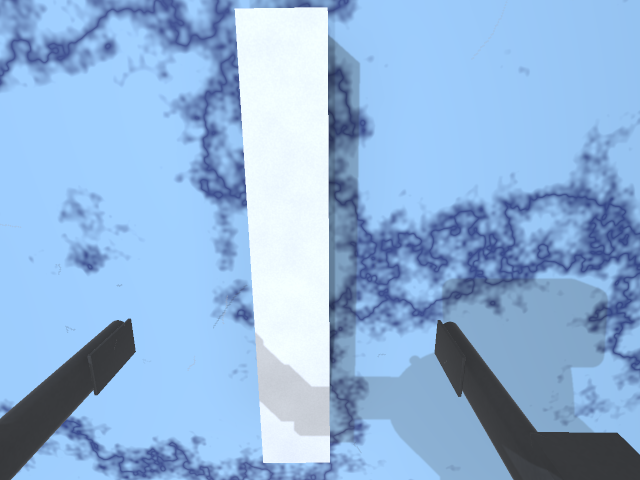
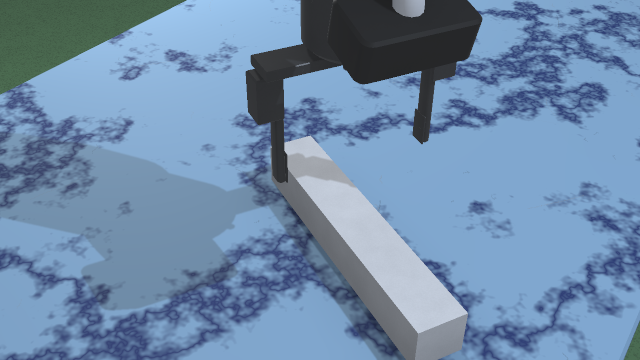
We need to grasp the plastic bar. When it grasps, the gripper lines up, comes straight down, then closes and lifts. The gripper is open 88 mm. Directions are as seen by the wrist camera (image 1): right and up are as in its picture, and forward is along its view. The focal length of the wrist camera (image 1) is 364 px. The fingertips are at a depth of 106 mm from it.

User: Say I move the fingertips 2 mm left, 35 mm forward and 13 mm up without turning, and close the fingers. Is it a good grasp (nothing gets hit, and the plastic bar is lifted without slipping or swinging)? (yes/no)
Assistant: no
